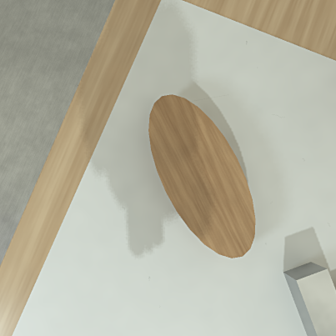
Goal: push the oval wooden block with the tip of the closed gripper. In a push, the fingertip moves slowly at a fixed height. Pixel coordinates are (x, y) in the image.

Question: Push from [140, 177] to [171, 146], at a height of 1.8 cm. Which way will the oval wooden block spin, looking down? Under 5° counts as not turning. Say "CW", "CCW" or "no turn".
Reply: CW
